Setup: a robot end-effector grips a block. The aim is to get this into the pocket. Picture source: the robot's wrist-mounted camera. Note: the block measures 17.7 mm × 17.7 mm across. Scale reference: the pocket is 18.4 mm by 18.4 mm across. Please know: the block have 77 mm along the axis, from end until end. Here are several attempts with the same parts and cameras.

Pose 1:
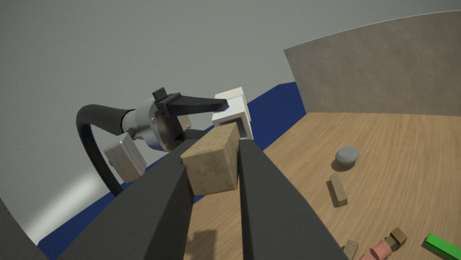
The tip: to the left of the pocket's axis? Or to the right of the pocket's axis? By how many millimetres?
4 mm left

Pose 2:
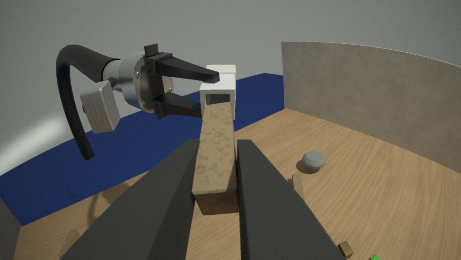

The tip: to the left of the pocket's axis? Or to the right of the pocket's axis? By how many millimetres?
2 mm right

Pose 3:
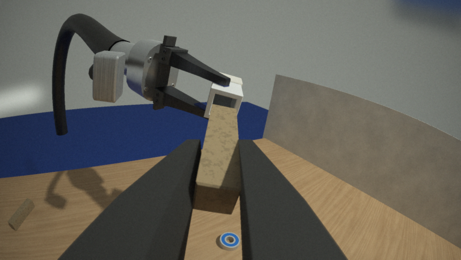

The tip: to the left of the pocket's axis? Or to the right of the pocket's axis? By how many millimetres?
0 mm

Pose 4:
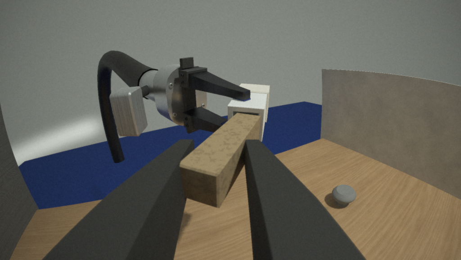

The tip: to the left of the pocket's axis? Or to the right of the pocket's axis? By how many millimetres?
2 mm right

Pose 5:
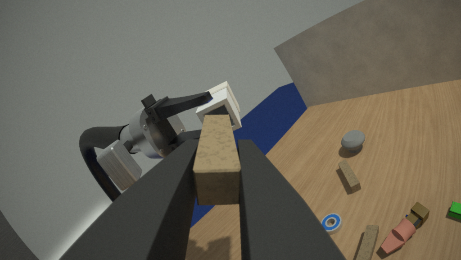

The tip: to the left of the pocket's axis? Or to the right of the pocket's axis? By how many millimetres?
1 mm left

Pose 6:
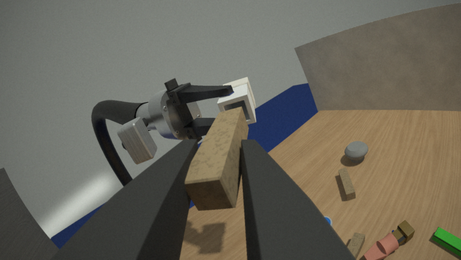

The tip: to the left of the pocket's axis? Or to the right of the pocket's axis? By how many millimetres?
2 mm left
